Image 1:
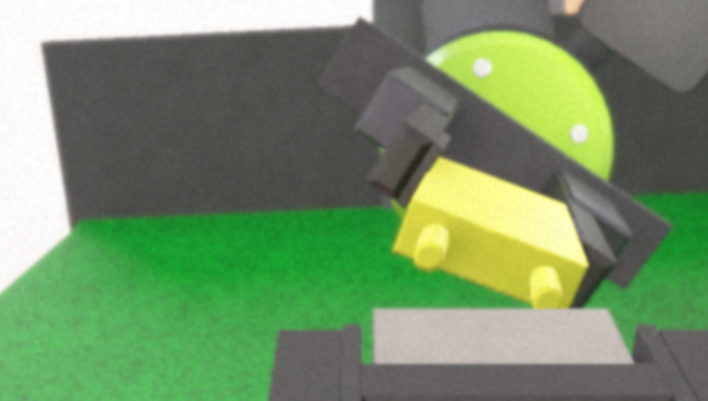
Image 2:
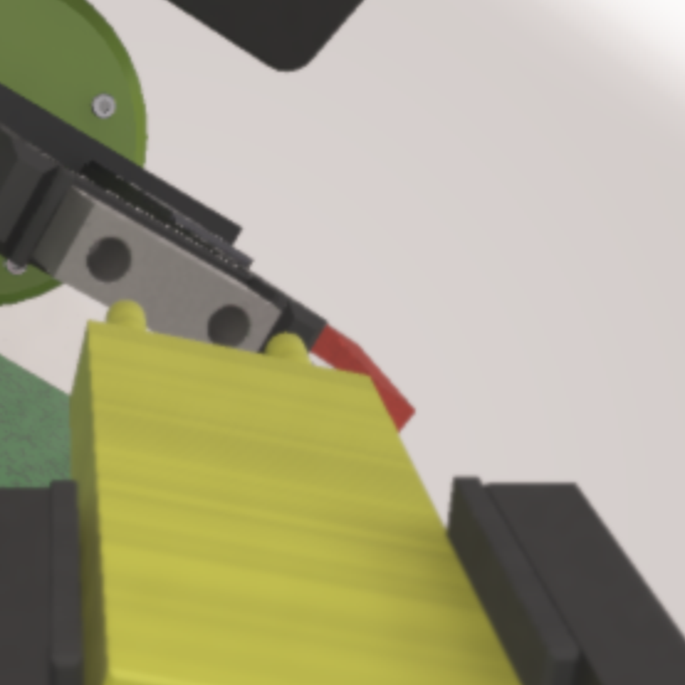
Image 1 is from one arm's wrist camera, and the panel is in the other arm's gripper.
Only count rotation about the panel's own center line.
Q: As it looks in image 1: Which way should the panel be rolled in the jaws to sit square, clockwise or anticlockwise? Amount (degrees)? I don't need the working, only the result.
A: clockwise, 13 degrees
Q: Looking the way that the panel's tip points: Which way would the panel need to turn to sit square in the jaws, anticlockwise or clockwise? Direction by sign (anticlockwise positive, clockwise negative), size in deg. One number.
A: 13
